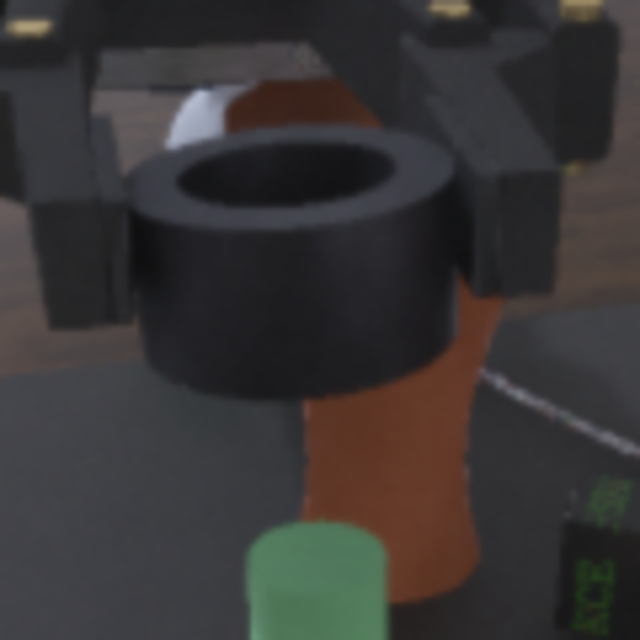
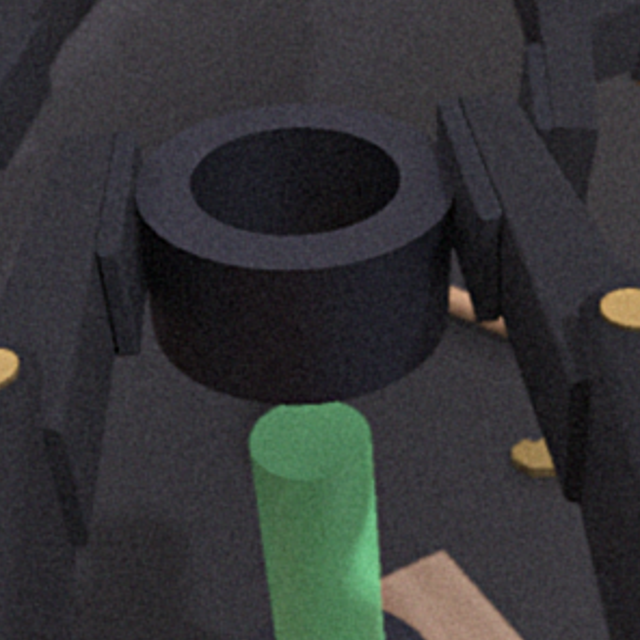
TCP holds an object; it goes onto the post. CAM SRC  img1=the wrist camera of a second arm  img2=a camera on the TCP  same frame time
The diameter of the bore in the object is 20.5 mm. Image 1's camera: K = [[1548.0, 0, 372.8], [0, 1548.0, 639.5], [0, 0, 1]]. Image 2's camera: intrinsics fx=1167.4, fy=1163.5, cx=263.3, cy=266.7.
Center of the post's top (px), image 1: (316, 557)
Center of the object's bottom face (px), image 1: (300, 335)
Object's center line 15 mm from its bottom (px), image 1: (287, 183)
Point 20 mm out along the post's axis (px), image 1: (312, 381)
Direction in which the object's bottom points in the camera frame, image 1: [0.05, 0.83, 0.55]
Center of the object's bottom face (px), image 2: (299, 308)
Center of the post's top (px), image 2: (309, 437)
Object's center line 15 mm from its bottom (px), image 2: (295, 186)
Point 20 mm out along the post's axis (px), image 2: (296, 299)
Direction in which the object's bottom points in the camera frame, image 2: [0.05, 0.82, 0.57]
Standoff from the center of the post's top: 22.4 mm
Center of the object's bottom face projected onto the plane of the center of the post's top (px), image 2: (315, 467)
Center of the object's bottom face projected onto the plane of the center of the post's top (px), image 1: (306, 531)
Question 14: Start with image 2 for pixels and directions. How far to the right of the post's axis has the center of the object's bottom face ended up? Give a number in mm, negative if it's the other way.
0.3
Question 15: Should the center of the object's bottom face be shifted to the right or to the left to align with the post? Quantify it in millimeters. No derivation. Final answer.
Left, 0.3 mm
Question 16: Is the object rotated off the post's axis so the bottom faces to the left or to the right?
Left
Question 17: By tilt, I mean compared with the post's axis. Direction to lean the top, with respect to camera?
Away from the camera.
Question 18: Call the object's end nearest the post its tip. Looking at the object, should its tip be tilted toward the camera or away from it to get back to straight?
toward
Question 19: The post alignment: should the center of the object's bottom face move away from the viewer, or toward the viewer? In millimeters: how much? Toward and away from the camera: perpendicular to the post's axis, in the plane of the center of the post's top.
Away, 5.2 mm
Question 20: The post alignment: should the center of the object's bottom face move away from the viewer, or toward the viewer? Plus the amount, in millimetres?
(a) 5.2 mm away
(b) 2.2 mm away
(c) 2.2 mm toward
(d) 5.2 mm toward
a
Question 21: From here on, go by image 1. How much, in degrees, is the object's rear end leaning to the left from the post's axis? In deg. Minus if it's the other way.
3
